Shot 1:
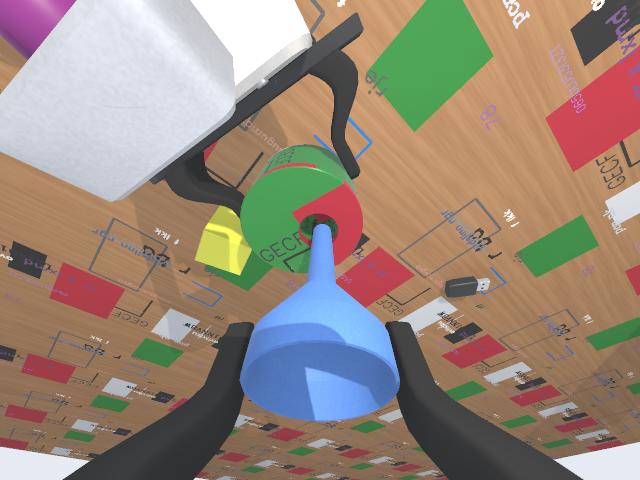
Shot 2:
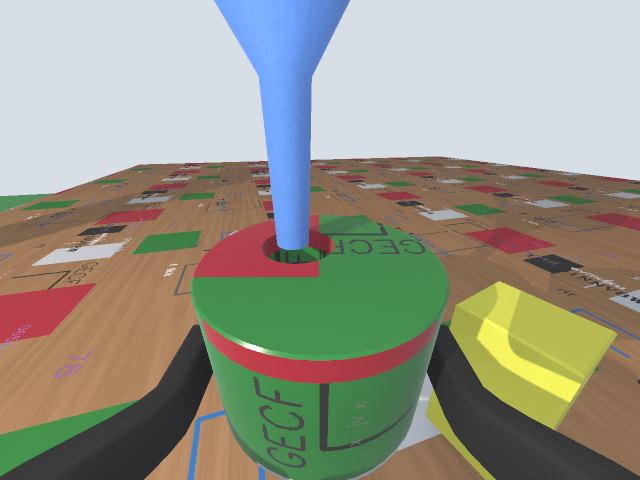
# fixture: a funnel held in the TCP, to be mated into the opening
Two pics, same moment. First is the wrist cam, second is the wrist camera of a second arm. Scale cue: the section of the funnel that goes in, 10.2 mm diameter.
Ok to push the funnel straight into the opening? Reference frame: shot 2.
Yes. It's lined up and straight, so push it straight in.

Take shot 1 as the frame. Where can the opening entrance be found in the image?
(318, 231)

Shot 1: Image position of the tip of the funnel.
(322, 231)

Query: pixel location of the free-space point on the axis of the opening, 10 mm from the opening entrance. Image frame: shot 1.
(318, 243)

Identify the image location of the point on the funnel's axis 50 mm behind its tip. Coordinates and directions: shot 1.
(320, 323)

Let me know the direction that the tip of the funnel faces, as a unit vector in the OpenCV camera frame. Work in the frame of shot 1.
[0.02, -0.56, 0.83]

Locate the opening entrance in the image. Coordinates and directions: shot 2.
(298, 244)

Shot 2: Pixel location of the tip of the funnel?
(293, 242)

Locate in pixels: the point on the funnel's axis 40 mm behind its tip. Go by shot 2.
(284, 51)

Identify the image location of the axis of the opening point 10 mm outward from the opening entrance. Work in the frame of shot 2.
(296, 207)

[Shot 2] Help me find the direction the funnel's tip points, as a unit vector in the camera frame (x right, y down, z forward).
[-0.01, 0.90, 0.45]

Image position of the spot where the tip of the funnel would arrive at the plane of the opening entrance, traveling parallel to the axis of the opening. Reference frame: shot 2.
(293, 243)

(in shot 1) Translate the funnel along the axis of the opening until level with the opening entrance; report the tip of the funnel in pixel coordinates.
(322, 231)

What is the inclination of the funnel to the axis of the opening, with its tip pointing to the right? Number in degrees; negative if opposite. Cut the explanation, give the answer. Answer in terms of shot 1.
0

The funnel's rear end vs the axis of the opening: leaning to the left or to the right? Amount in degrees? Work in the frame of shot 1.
0°
